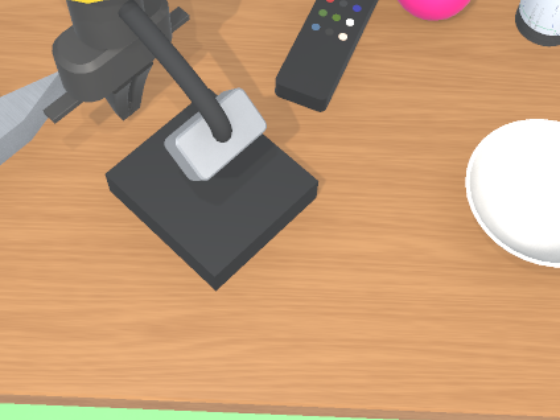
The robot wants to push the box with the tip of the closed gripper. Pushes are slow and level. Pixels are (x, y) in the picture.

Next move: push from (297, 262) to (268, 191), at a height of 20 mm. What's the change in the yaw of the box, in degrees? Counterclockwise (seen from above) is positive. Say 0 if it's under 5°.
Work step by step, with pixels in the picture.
In the picture, it goes mostly up.
The center of mass is at (212, 186).
The push's line passes right of the center of mass.
Pushing up, right of the center of mass, turns it counterclockwise.
Answer: 12
